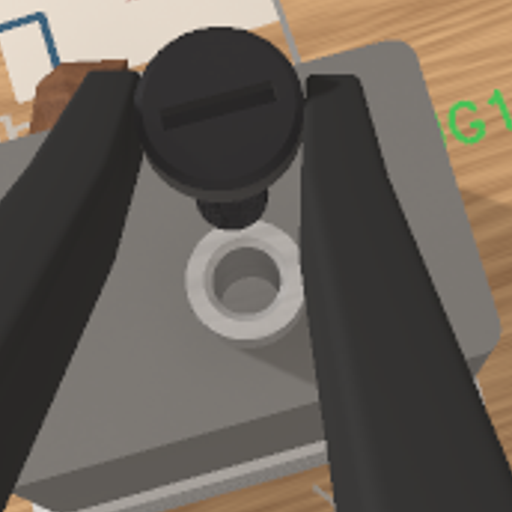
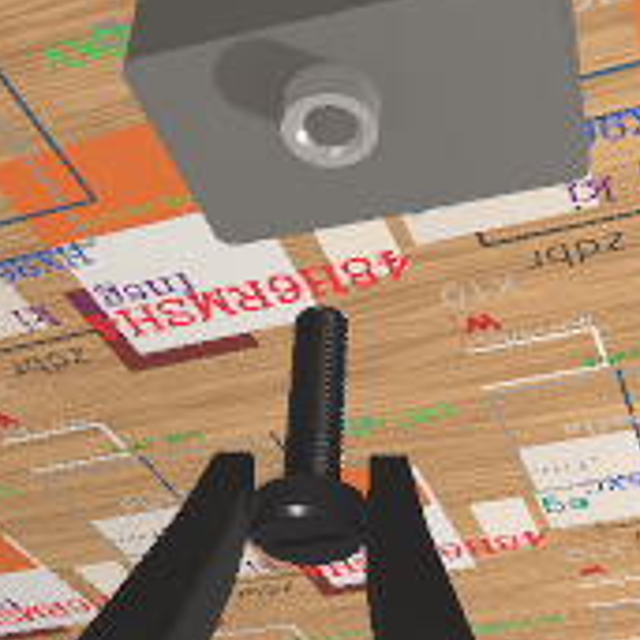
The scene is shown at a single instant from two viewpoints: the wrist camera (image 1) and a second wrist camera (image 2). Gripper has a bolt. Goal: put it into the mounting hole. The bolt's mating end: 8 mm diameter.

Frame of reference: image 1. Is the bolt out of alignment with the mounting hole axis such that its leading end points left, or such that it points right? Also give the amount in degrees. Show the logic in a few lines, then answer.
Leading end at (232, 196)
30 mm back along its center line: (221, 122)
If it were straight, that would be at (218, 119)
The difference has a component of 2.4 px right
At about 10.95 px/mm, that's 2.4 / 10.95 = 0.2 mm
Its back end leans asin(0.2 / 30) = 0° that way
Final answer: 0 degrees
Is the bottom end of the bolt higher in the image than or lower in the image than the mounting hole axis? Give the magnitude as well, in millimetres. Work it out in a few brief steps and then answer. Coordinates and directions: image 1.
Leading end at (232, 196), mounting hole at (246, 279)
Gap along the axis ≈ 37.0 mm
Pushed straight in, it lands at (244, 264)
Its miss has a component of 14.9 px up in the image
Scale that way ≈ 7.79 px/mm
Offset = 14.9 / 7.79 = 1.9 mm
Final answer: Higher, 1.9 mm
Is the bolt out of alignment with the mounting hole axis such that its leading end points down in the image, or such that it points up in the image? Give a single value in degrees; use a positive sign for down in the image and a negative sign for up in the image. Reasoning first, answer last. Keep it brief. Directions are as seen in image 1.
Leading end at (232, 196)
30 mm back along its center line: (221, 122)
If it were straight, that would be at (218, 119)
The difference has a component of 2.8 px down in the image
At about 10.54 px/mm, that's 2.8 / 10.54 = 0.3 mm
Its back end leans asin(0.3 / 30) = 1° that way, so its leading end points up in the image
Final answer: -1
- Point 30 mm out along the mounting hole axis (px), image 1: (237, 227)
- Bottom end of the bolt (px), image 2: (321, 321)
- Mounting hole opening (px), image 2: (329, 131)
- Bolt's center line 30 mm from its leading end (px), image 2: (310, 501)
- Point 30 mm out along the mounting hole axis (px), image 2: (321, 275)
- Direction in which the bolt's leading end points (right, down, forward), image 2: [0.02, -0.83, 0.56]
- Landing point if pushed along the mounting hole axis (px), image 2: (332, 140)
